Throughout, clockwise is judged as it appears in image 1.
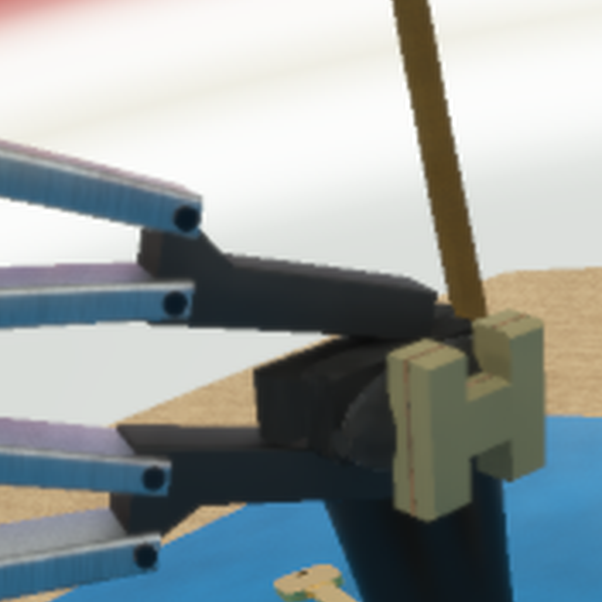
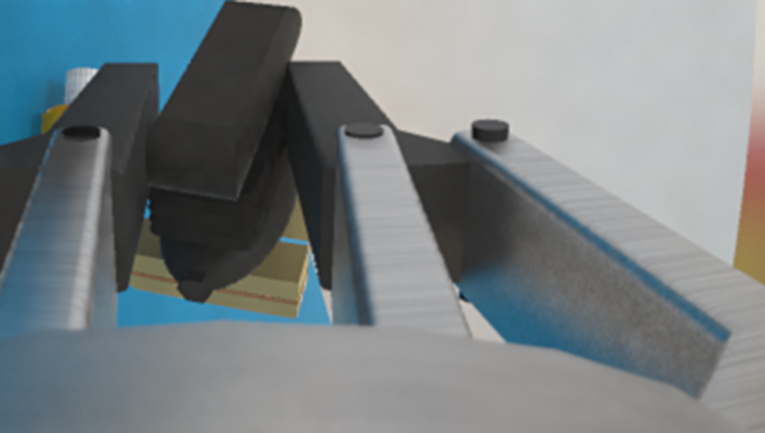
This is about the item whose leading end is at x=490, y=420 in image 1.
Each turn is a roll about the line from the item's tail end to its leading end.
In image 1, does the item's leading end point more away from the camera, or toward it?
toward
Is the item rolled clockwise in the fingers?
no
